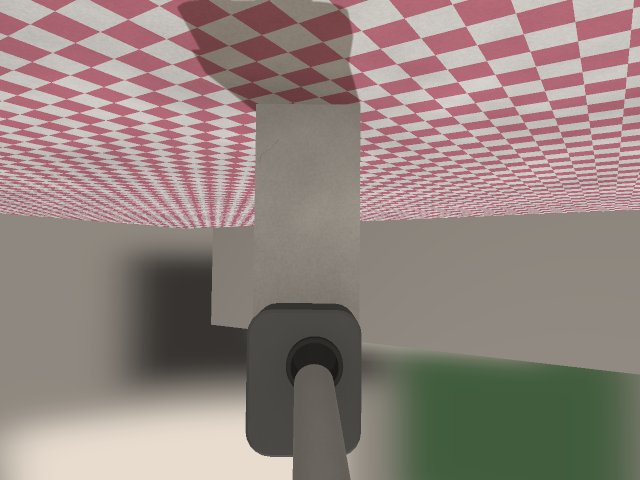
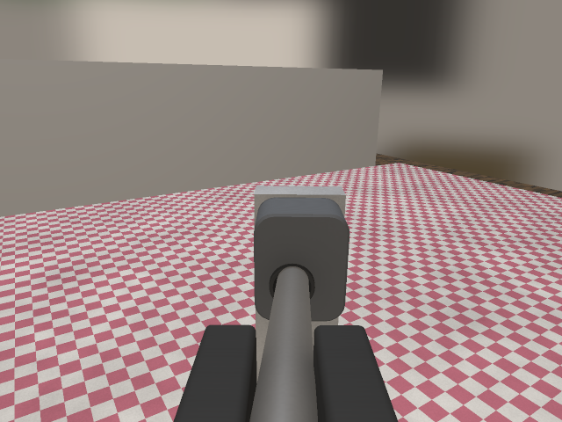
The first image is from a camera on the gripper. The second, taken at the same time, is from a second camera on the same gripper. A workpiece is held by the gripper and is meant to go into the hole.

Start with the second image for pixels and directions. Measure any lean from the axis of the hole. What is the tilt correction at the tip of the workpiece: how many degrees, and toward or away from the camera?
11° toward the camera

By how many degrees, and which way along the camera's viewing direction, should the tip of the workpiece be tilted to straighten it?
11° toward the camera

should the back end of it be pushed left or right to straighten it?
right

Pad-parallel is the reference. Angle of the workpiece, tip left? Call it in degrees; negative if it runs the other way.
-2

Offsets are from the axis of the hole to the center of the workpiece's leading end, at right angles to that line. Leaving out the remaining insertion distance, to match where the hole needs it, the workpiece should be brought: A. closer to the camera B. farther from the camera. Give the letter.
B

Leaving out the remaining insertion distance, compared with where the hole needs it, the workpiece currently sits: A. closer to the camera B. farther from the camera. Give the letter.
A

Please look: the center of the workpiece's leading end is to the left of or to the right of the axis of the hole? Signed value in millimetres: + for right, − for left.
0

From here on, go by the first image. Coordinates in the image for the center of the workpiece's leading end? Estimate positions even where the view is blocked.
(313, 382)

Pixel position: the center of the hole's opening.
(314, 367)

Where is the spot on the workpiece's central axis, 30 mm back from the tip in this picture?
(318, 448)

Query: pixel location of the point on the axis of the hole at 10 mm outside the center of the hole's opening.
(314, 376)

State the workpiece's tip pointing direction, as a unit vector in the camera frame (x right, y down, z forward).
[-0.04, -0.14, 0.99]

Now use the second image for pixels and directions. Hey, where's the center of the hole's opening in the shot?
(292, 287)

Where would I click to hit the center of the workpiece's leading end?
(292, 281)

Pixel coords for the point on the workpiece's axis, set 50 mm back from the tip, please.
(288, 351)

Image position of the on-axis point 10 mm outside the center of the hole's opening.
(292, 303)

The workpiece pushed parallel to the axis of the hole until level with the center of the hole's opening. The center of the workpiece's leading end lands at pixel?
(292, 278)

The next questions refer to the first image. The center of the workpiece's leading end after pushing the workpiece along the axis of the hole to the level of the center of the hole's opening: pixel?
(313, 380)

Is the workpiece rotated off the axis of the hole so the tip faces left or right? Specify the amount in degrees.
left, 2°

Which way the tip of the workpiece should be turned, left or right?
It should be turned to the right.
